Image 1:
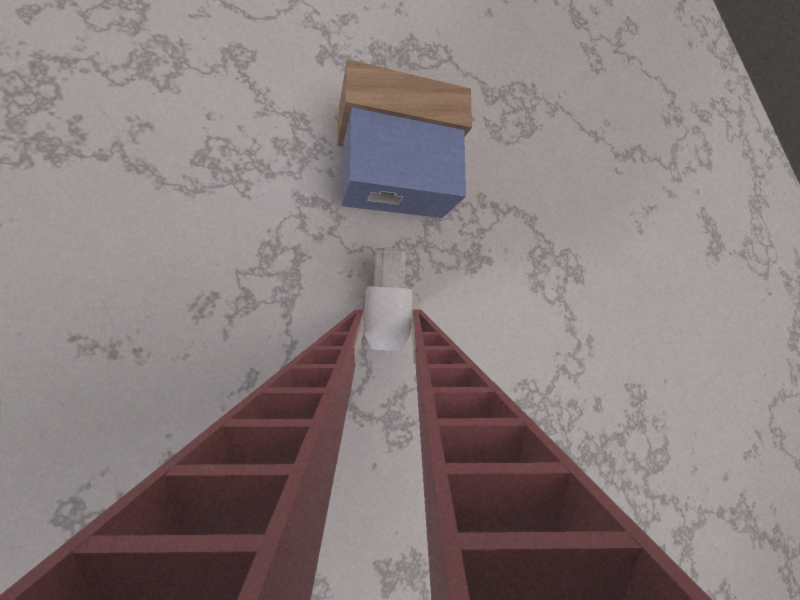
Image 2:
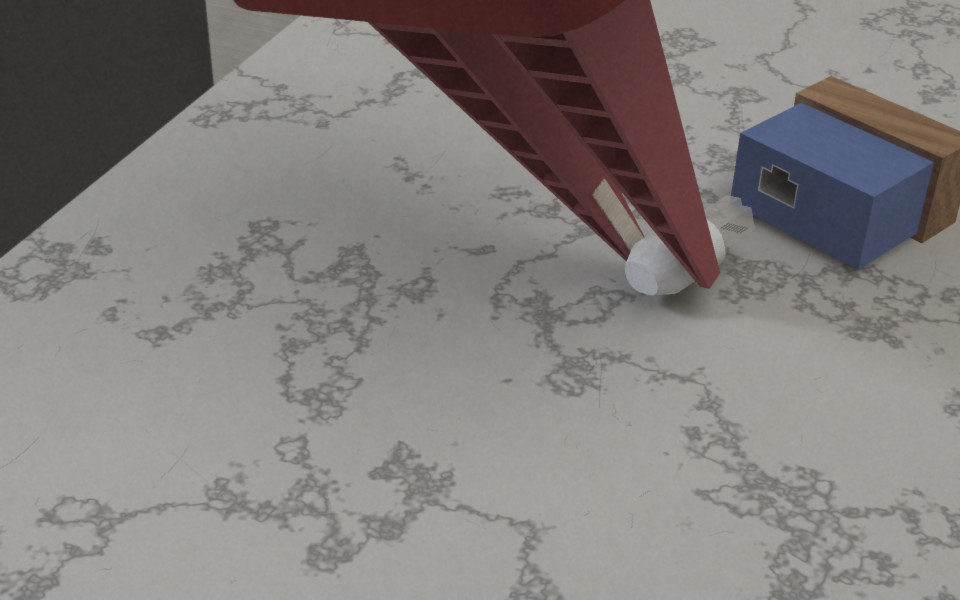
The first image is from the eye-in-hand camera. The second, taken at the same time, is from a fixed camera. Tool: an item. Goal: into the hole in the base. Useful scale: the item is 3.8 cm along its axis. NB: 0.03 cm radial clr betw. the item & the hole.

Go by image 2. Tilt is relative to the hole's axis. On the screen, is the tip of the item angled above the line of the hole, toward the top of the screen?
Yes
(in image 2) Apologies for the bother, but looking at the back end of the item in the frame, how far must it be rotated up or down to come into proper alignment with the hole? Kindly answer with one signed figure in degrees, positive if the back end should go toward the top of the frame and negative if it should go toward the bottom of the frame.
+4°
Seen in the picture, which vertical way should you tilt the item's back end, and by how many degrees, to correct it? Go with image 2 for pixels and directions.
Up, 4°
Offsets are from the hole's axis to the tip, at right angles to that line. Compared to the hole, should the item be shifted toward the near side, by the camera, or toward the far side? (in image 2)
Toward the far side, 2.4 mm.
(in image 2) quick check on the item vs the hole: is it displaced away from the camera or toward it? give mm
toward the camera, 2.4 mm
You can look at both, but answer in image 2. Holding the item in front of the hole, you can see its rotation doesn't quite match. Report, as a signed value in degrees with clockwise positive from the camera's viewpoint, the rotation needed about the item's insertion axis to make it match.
+16 degrees
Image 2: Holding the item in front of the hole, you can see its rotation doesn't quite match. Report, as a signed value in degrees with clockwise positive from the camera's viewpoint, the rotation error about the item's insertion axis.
-16 degrees
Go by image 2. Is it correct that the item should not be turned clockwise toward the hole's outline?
No
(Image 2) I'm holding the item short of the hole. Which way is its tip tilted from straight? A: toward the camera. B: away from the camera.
A
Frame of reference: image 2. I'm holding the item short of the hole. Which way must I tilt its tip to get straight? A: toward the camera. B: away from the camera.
B
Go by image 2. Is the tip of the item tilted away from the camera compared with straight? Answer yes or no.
no
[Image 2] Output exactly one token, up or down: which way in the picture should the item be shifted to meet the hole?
up
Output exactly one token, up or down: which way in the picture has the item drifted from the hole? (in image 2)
down
